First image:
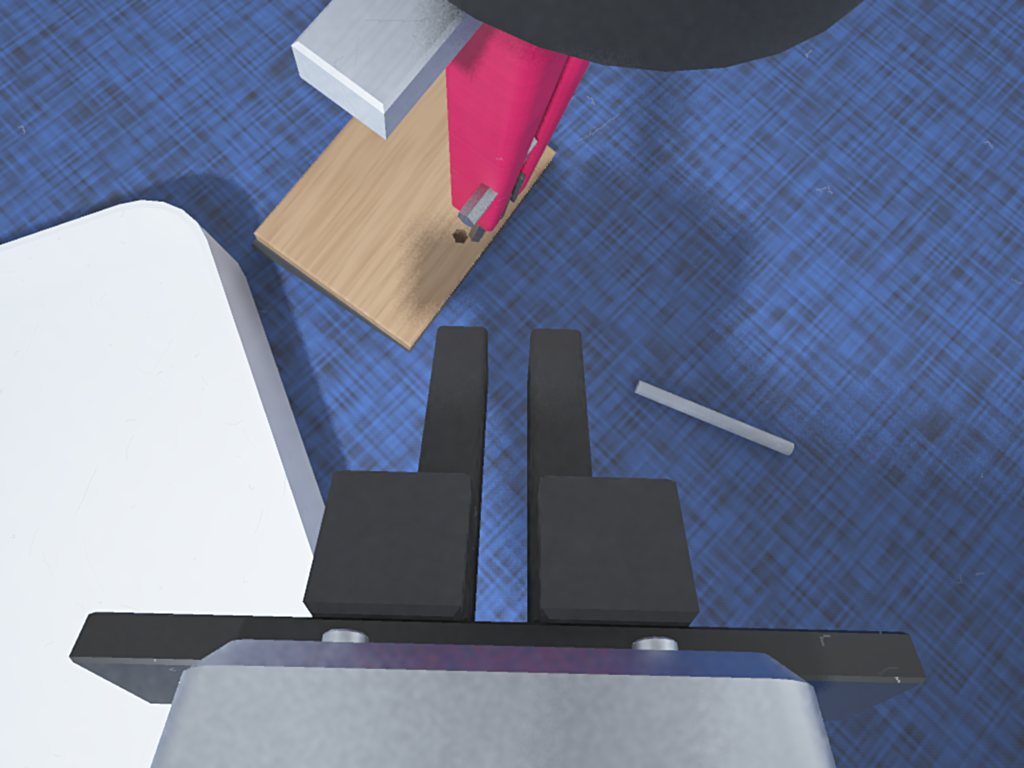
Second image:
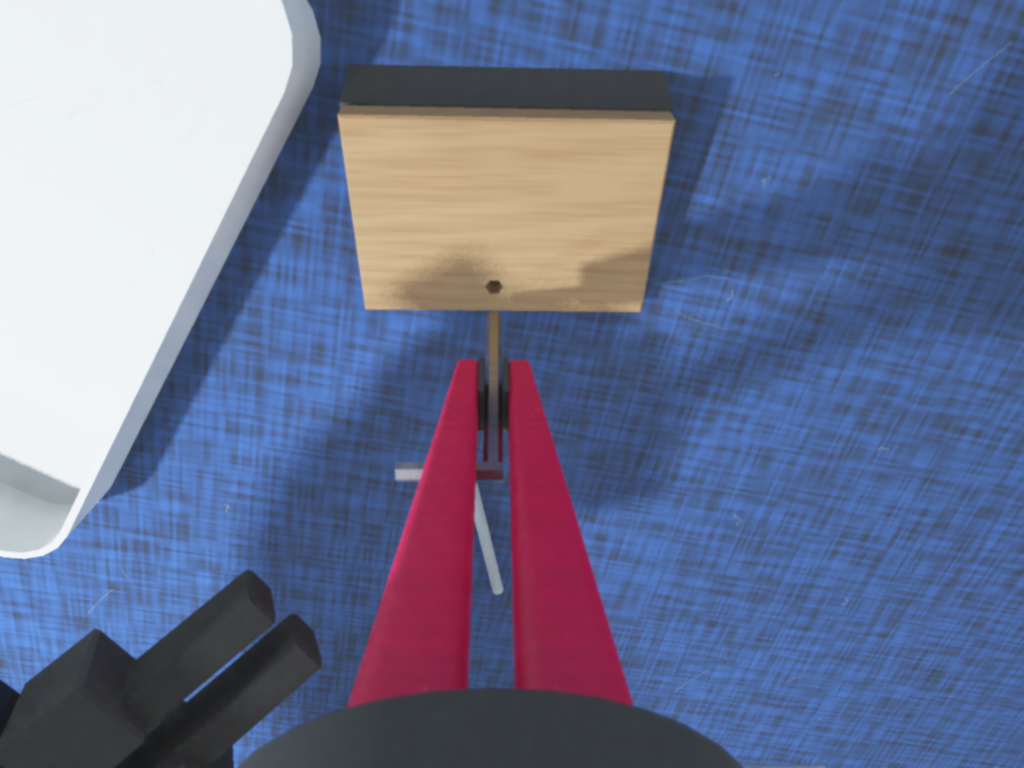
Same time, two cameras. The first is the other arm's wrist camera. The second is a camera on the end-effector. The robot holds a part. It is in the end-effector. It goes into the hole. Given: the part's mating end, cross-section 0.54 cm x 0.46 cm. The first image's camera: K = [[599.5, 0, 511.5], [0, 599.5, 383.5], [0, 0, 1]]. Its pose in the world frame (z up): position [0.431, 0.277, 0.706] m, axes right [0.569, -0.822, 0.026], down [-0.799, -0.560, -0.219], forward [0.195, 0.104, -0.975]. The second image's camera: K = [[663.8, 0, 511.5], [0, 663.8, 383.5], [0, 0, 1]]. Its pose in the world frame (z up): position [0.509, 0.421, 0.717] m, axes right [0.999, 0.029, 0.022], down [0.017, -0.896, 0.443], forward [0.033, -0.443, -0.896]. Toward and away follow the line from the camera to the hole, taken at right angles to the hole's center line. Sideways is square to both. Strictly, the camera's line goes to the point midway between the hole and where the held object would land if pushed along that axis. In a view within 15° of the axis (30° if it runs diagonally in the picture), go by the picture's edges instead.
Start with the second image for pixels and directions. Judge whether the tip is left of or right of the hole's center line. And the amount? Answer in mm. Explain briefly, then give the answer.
Tip at [493, 316], hole at [494, 287]
Gap along the axis ≈ 9.9 mm
Pushed straight in, it lands at [494, 299]
Its miss has a component of 0.2 px left
Scale that way ≈ 2.86 px/mm
Offset = 0.2 / 2.86 = 0.1 mm
So: left, 0.1 mm

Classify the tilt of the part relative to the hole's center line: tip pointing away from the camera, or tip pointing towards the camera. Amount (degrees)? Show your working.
If it were straight, the part would be seen about 35° from end-on
It's seen about 35° from end-on
Its rear end leans 35 - 35 = 0°
So: 0°

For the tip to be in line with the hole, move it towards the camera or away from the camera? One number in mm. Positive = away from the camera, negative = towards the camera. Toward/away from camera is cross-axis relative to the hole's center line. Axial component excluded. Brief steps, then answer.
The second image: tip at [493, 316], hole at [494, 287]
The first image: tip at [475, 235], hole at [460, 235]
Let g be the gap along the axis, d the offset away from the second image's camera, and s the offset to the right in the second image
s ≈ -0.1 mm
In the second image it looks 9.6 mm out along the axis: 0.53 g + 0.85 d = 9.6
In the first image it looks 5.0 mm across the axis (right is positive): 0.98 d + 0.21 s = 5.0
Solving: g = 9.9 mm, d = 5.1 mm
So: -5.1
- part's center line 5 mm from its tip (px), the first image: [477, 231]
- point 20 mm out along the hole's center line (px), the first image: [468, 217]
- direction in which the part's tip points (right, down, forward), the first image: [-0.23, 0.08, 0.97]
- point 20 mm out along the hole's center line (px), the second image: [494, 320]
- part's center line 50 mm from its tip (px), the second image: [493, 416]
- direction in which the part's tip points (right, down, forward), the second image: [-0.02, -0.65, 0.76]
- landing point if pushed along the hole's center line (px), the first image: [471, 244]

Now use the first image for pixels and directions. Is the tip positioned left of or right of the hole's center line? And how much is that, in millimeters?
right, 5.0 mm
